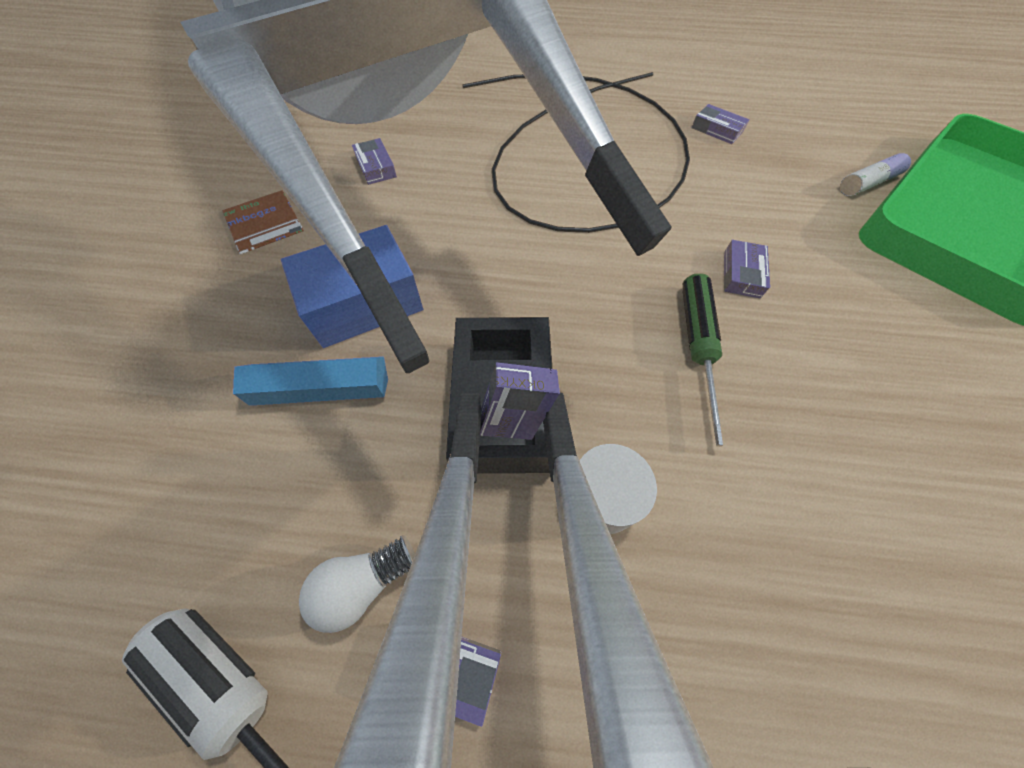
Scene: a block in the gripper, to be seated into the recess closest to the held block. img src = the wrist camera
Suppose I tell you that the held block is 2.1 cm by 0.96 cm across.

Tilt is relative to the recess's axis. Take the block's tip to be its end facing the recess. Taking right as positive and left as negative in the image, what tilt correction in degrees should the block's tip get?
13°
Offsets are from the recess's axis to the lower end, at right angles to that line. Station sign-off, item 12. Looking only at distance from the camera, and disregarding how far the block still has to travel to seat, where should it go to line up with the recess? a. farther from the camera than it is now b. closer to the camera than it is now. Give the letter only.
a
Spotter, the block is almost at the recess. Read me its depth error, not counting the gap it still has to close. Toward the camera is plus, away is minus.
+4.5 mm
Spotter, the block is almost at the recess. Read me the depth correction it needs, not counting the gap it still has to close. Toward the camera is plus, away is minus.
-4.5 mm
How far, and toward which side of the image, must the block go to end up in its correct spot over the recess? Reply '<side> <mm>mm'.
left 1.9mm
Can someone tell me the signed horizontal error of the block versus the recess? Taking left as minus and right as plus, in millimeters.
+1.9 mm
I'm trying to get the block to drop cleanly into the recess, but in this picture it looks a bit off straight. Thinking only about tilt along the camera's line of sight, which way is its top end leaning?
Away from the camera
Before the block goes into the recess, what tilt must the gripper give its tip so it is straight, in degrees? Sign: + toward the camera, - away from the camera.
-6°
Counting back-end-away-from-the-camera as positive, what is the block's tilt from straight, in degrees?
6 degrees
